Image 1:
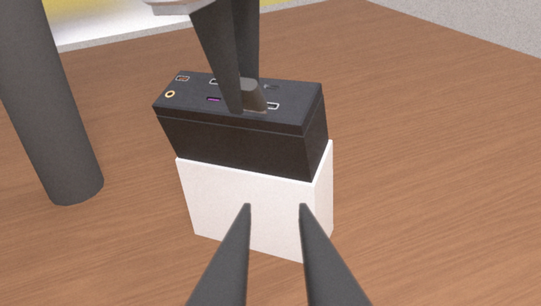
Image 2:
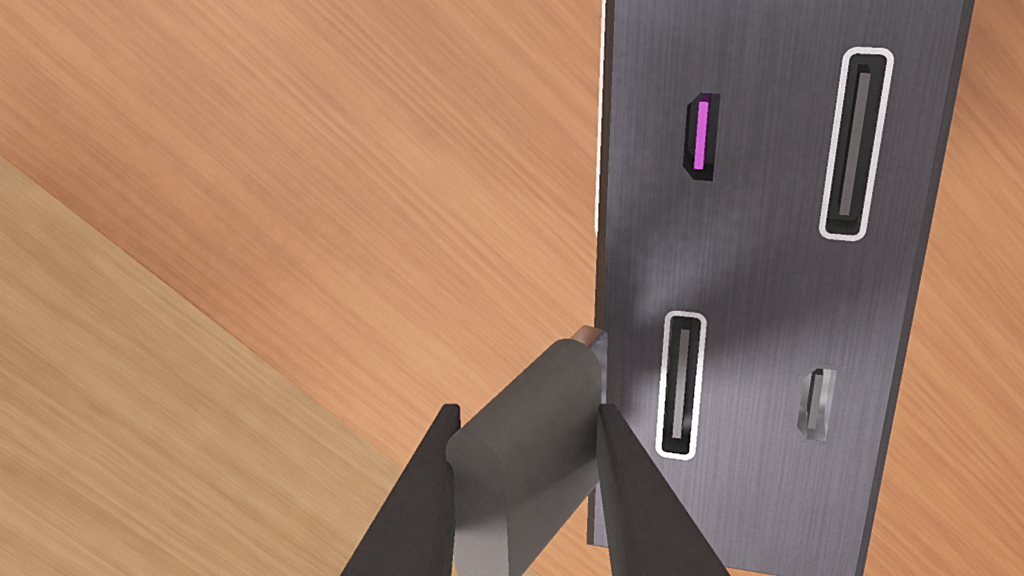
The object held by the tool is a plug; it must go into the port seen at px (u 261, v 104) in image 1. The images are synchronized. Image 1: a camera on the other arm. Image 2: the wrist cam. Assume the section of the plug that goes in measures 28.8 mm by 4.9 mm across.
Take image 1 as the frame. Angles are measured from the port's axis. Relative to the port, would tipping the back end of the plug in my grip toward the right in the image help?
Yes
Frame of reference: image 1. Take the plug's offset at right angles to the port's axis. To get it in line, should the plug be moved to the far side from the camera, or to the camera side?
To the far side from the camera, 11.8 mm.
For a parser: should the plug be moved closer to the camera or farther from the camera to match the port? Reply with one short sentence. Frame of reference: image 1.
It should be moved farther from the camera.
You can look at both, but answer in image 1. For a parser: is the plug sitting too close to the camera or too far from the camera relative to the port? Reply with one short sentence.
It is too close to the camera.
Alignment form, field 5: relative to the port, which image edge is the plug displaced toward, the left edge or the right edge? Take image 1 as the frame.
Left edge
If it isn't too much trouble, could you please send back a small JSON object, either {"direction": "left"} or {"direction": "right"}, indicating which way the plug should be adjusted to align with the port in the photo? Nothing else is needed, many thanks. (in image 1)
{"direction": "right"}
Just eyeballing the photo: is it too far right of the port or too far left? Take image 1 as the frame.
It's too far left.
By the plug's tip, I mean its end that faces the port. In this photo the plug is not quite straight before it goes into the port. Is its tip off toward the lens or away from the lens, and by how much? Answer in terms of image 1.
Away from the lens, 17°
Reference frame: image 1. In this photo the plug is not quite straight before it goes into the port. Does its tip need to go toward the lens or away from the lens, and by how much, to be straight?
Toward the lens, 17°
